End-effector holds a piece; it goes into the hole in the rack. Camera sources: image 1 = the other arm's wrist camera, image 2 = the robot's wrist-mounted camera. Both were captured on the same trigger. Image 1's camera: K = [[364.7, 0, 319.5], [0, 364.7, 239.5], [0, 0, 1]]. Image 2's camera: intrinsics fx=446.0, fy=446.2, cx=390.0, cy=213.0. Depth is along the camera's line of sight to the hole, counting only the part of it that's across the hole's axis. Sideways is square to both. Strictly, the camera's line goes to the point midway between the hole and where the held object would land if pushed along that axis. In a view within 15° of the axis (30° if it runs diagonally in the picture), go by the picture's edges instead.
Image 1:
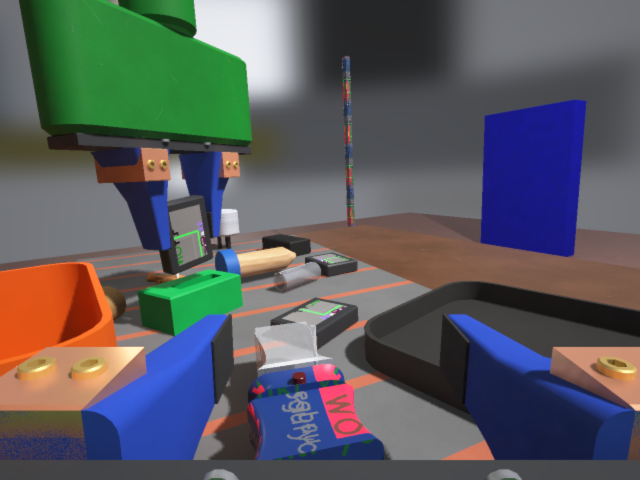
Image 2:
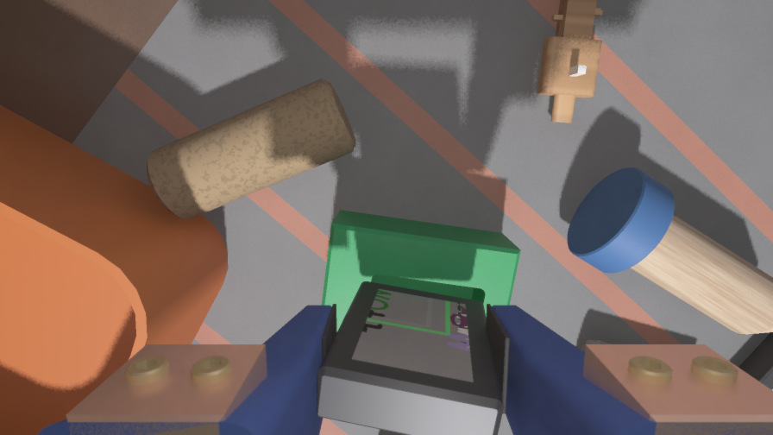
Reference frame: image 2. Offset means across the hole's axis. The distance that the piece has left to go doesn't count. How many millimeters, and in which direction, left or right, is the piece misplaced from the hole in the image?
2 mm, left
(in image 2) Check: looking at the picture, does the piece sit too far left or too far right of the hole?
Too far left
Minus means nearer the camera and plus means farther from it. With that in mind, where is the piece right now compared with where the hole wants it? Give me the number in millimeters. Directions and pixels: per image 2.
-3 mm
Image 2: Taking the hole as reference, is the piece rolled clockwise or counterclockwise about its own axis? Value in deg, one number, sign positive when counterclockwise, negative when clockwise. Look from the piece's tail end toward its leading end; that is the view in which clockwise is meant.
0
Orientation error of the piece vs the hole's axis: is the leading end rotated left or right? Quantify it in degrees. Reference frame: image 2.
7° right
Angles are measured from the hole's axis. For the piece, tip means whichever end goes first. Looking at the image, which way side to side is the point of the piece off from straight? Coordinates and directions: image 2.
Right
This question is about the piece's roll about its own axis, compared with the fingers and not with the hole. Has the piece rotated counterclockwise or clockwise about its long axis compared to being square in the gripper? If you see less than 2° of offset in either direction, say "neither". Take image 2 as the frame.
Clockwise
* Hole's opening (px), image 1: (196, 280)
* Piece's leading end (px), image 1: (189, 265)
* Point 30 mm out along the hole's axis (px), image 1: (192, 237)
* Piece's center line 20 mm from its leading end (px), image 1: (184, 237)
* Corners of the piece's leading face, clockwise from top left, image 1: (165, 273), (204, 257), (212, 258), (173, 275)
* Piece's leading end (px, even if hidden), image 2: (419, 307)
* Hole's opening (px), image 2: (426, 299)
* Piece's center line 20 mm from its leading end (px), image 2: (414, 343)
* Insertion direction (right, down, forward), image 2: [0.00, -0.18, 0.98]
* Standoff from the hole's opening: 11 mm
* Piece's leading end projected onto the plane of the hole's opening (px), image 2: (417, 293)
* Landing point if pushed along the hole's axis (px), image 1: (191, 281)
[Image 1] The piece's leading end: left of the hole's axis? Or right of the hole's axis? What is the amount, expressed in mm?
3 mm left
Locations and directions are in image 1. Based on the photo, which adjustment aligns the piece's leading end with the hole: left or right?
Right
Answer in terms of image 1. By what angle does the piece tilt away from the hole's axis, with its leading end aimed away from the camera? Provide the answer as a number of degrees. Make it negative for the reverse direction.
6
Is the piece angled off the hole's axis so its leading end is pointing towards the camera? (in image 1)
No
